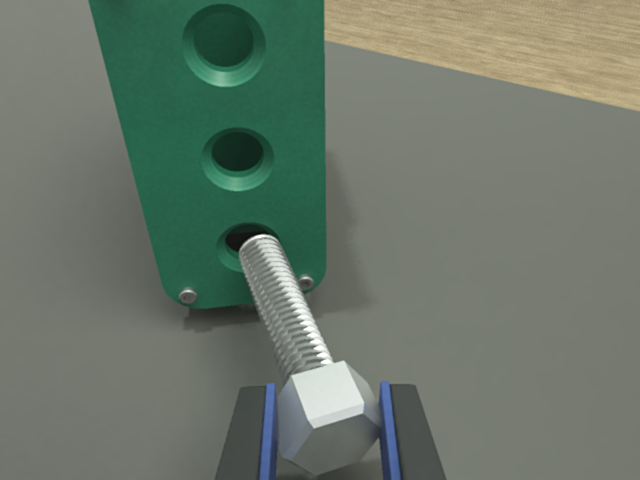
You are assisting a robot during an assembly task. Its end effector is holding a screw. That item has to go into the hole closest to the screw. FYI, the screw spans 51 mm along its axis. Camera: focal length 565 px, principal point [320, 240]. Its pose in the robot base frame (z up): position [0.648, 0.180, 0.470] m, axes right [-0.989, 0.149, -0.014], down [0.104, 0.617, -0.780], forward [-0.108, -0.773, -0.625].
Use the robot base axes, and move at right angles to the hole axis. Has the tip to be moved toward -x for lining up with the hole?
no
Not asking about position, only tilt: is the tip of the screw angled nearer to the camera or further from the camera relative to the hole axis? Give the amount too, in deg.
further, 0.1°
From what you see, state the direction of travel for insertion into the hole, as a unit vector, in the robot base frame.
[0.00, -1.00, 0.00]
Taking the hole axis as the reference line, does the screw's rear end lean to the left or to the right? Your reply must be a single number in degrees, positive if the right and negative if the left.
10.3
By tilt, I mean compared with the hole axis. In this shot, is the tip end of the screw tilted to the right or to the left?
It's tilted to the left.
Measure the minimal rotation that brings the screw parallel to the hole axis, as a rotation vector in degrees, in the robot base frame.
[0, 0, -10]
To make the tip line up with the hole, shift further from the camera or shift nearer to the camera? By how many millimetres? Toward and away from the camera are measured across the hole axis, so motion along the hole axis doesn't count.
further, 0.6 mm
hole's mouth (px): [248, 248]
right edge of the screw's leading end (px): [280, 246]
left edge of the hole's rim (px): [225, 250]
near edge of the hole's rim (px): [246, 229]
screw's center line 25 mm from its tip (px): [291, 329]
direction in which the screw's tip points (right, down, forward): [-0.32, -0.59, 0.74]
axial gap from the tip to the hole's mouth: 2.1 mm
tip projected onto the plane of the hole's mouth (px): [259, 245]
